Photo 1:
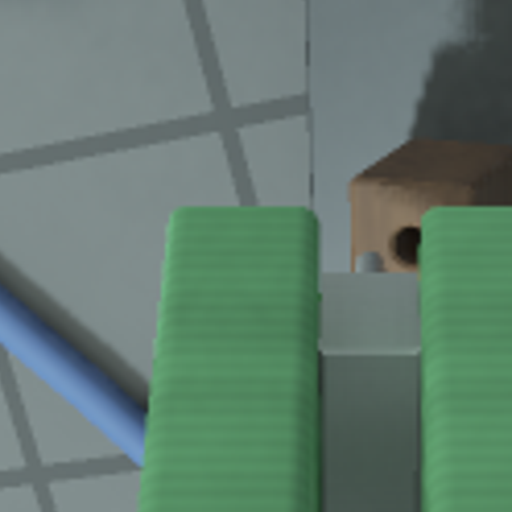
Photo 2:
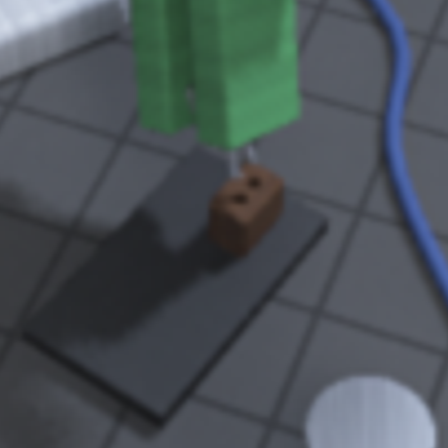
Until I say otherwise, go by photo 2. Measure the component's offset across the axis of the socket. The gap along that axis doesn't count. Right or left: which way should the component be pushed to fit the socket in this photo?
It should be pushed to the right.

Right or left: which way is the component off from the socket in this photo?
It's off to the left.

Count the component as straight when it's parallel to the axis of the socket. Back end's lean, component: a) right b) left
b

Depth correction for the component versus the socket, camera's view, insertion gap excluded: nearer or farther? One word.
farther

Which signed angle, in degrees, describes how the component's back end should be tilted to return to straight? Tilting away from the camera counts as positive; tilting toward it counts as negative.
-14°

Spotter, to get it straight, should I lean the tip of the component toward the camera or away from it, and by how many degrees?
Away from the camera, 14°
